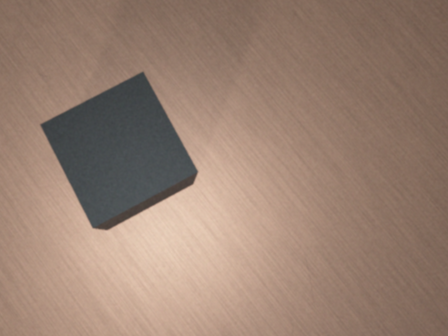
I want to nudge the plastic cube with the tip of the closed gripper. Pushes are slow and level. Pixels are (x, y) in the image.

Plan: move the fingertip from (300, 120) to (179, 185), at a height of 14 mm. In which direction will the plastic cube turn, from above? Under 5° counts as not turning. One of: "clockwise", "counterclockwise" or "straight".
clockwise
